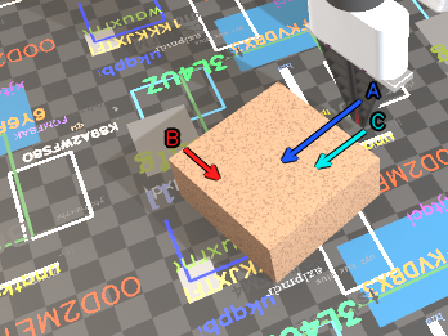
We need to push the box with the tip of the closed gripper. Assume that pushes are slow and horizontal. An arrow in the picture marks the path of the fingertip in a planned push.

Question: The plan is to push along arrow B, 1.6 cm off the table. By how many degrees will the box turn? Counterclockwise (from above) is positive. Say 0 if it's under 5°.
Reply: 13
